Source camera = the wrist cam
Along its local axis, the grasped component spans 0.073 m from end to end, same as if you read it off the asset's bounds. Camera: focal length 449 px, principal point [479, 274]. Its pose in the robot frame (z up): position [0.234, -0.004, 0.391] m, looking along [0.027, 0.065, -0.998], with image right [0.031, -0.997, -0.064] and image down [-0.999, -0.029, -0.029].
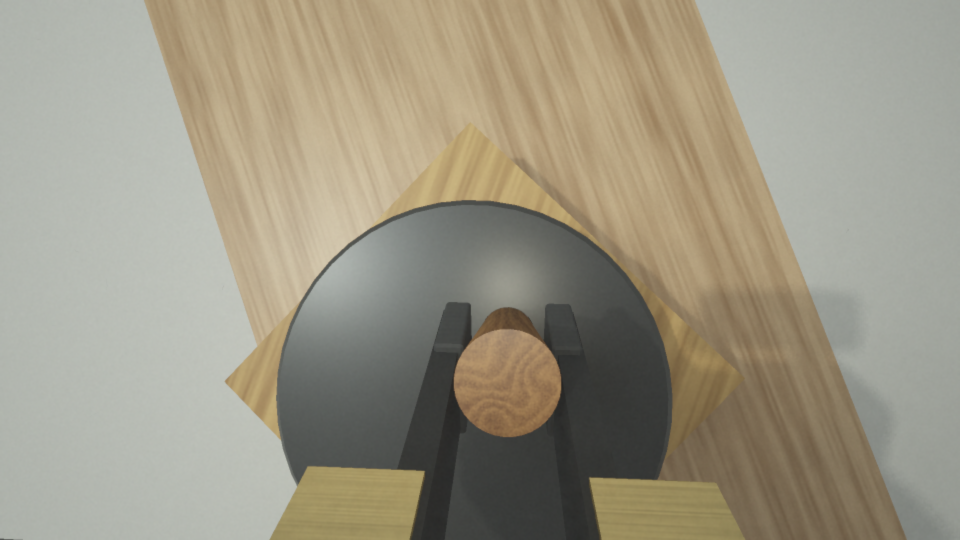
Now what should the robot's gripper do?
It's lined up and straight, so push it straight in.
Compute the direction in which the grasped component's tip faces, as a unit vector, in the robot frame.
[0.00, 0.00, -1.00]
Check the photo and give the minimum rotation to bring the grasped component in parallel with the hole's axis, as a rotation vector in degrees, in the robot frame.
[0, 0, 0]
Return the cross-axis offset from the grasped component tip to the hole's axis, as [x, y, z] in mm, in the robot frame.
[-0.2, -0.1, 0.0]
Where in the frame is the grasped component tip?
[507, 332]
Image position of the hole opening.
[507, 333]
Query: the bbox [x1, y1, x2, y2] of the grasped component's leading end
[482, 307, 533, 358]
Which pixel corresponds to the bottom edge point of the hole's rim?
[507, 359]
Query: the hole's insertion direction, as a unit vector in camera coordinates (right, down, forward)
[0.06, 0.03, 1.00]
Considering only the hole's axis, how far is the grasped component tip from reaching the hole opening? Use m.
Unclear from nearly end-on: probably 0.0000 to 0.0110 m. A side view would help.
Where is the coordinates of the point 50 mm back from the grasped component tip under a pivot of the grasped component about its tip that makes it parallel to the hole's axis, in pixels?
[507, 358]
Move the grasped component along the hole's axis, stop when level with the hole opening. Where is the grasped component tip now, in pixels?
[507, 332]
